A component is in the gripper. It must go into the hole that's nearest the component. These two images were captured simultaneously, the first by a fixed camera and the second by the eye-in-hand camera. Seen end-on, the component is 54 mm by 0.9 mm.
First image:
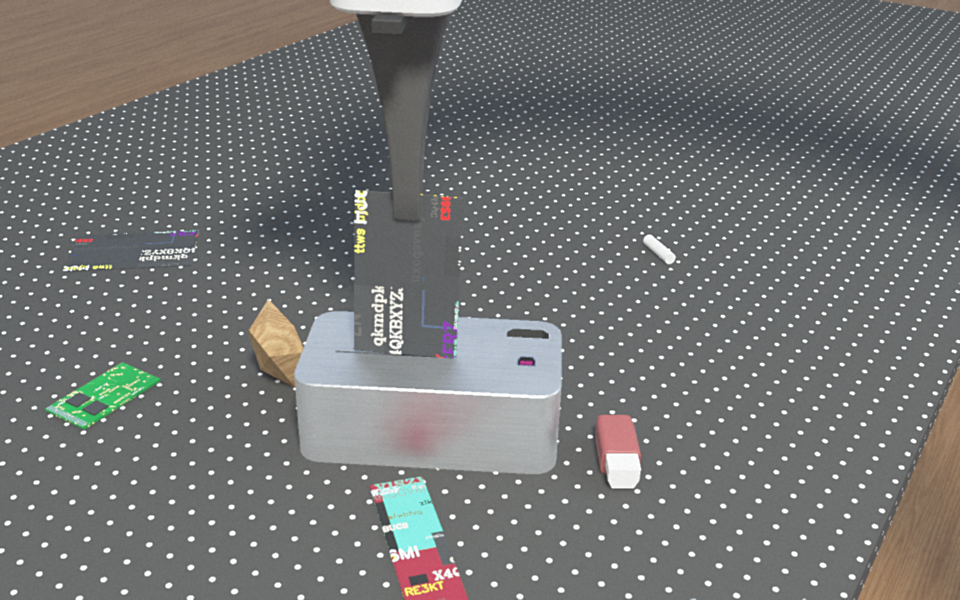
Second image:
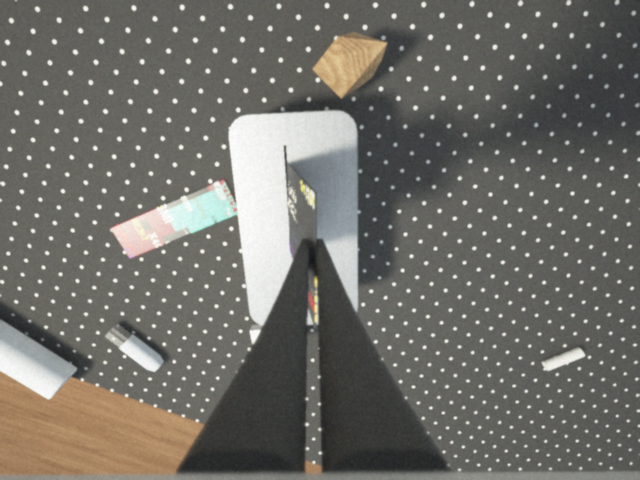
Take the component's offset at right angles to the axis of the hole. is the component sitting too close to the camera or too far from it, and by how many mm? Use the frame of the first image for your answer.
too close to the camera, 1 mm
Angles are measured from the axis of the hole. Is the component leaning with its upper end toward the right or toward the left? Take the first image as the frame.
Its upper end is leaning toward the right.
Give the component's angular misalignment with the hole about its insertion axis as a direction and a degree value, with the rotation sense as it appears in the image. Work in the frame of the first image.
clockwise 2 deg
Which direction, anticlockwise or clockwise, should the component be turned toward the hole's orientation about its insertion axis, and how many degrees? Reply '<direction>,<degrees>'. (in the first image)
anticlockwise,2
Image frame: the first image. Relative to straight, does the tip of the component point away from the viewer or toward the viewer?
toward
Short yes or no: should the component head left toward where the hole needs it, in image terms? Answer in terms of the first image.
Yes
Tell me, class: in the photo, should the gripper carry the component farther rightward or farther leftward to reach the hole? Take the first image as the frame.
It should carry it farther leftward.
